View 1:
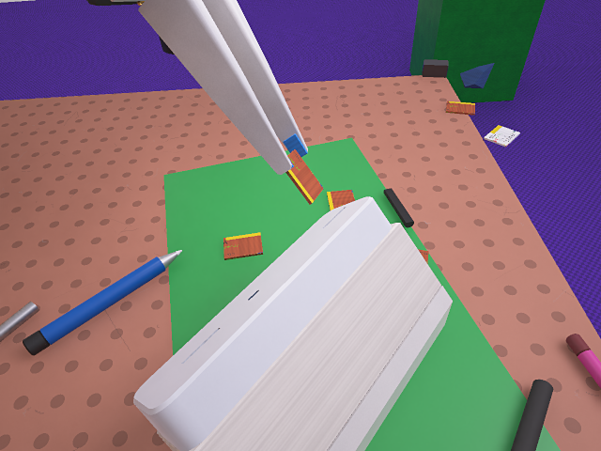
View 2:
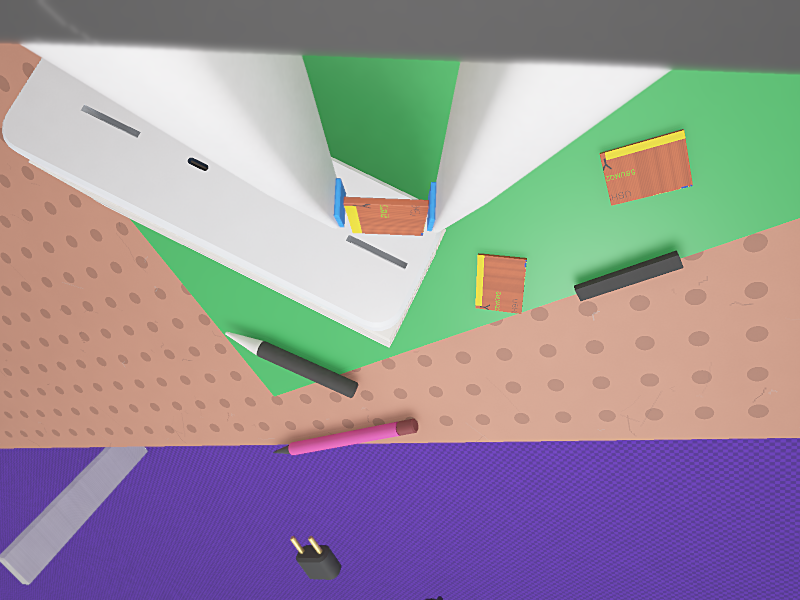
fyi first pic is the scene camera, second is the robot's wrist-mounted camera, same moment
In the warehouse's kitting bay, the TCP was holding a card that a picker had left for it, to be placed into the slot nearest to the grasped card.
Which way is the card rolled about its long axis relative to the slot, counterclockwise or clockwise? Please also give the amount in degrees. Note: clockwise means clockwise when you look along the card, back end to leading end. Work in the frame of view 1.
Counterclockwise, 24.0 degrees
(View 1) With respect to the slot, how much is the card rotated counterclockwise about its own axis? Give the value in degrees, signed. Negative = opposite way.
+24.0
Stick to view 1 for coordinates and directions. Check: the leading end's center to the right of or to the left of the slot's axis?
Left
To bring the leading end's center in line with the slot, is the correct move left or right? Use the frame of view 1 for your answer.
Right
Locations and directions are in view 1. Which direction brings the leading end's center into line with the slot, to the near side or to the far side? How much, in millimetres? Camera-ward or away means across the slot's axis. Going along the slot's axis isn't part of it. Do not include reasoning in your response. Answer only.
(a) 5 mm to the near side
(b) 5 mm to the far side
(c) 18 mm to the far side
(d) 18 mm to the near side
a
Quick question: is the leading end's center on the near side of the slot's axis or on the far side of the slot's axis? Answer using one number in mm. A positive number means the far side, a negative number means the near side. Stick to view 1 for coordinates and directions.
+5
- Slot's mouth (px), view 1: (334, 217)
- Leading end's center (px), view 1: (317, 196)
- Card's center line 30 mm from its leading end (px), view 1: (289, 158)
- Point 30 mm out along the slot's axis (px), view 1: (307, 178)
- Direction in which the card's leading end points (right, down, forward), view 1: [0.59, 0.78, 0.18]
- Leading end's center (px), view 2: (387, 231)
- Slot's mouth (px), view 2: (376, 252)
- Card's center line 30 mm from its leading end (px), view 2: (386, 203)
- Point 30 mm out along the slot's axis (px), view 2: (375, 232)
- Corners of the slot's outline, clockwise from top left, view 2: (348, 234), (408, 263), (404, 269), (345, 240)
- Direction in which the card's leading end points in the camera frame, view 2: [0.00, 0.15, 0.99]
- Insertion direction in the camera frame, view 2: [-0.02, 0.13, 0.99]
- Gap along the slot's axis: 17 mm
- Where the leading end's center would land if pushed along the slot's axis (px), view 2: (387, 242)
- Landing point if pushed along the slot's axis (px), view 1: (331, 217)
